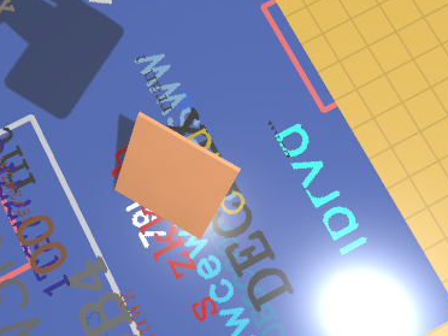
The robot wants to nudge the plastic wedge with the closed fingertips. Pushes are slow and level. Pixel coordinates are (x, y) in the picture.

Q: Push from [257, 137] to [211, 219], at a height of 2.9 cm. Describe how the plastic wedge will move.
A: It slides, and turns clockwise by about 45° (seen from above).
